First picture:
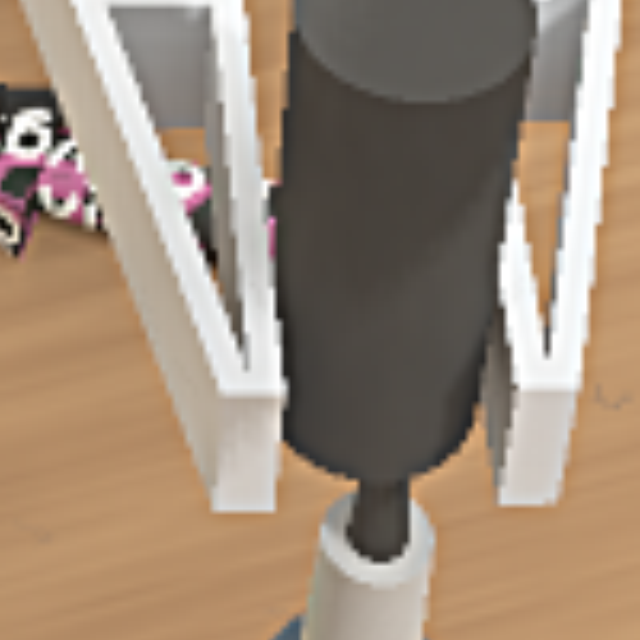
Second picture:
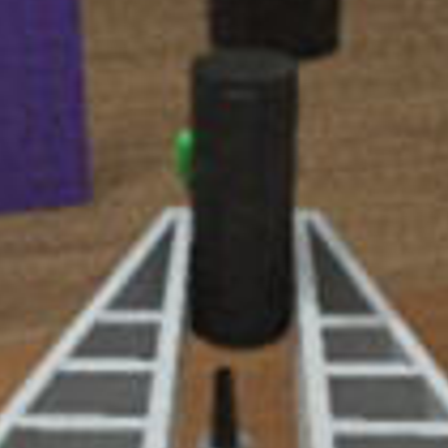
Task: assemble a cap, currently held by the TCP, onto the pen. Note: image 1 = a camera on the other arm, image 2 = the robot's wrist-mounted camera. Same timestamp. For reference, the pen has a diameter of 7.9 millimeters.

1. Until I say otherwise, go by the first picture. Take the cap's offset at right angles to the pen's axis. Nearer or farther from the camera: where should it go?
farther

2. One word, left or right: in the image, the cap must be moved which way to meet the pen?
right
